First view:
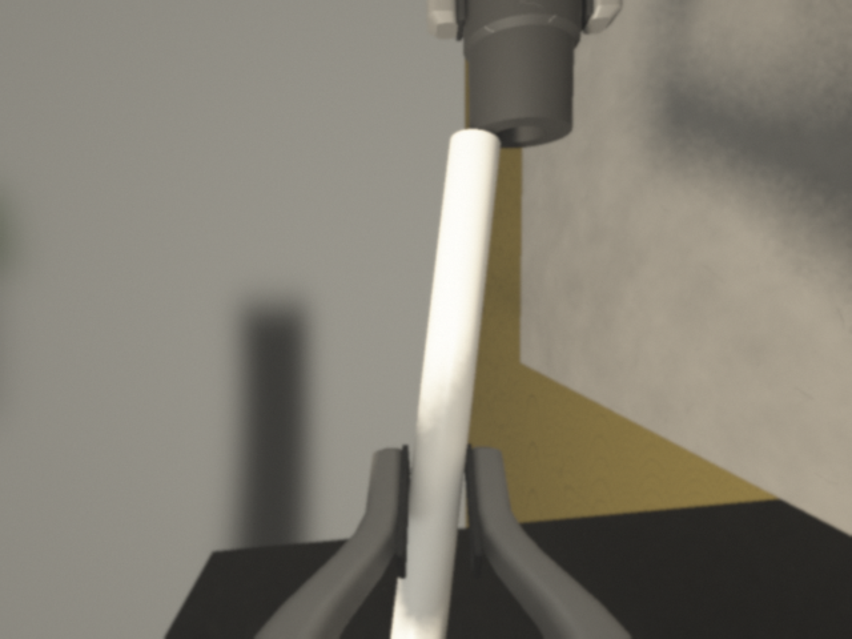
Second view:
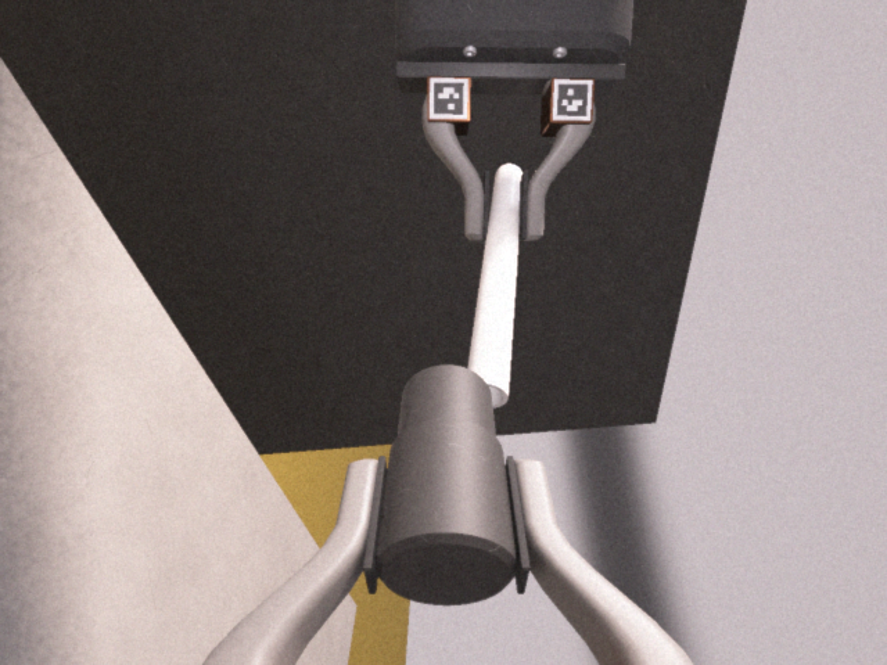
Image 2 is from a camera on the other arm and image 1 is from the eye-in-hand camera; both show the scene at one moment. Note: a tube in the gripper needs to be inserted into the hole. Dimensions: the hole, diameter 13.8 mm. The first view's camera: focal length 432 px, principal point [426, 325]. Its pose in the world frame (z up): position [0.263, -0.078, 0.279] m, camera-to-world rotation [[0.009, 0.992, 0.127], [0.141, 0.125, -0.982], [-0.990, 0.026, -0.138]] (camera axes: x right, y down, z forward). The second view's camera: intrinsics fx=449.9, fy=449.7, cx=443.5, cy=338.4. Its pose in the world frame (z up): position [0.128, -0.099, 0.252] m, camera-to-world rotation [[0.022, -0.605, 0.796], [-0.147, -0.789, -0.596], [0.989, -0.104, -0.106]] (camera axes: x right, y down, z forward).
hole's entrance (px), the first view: [519, 134]
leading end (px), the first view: [475, 143]
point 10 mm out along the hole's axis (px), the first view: [519, 172]
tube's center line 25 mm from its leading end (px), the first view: [465, 232]
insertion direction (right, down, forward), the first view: [-0.02, -0.99, -0.13]
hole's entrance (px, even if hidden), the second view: [446, 398]
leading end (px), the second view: [485, 396]
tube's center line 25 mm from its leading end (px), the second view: [492, 336]
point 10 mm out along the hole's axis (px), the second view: [447, 376]
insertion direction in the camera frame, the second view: [-0.01, 0.60, -0.80]
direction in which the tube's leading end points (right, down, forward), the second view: [-0.15, 0.74, -0.65]
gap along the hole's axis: 1.8 mm
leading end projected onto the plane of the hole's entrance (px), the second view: [486, 400]
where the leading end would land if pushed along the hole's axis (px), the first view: [475, 136]
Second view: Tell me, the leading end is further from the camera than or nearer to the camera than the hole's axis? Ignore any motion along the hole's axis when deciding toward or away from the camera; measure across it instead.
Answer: further
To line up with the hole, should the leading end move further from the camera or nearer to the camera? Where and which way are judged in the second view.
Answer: nearer
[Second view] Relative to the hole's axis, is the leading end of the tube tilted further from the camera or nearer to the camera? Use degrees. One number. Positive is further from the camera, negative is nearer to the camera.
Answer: 11.0
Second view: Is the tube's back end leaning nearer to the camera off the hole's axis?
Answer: yes
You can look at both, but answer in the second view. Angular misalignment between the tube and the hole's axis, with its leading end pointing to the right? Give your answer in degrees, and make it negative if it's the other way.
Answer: -8.6
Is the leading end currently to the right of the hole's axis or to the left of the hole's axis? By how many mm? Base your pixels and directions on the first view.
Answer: 11.9 mm left
